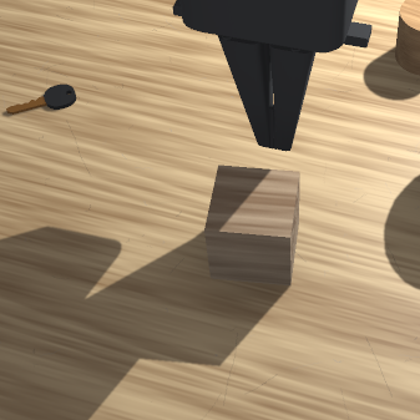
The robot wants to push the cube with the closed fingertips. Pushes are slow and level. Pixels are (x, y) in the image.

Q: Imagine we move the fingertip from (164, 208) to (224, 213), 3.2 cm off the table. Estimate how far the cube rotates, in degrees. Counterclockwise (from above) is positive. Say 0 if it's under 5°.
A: 0
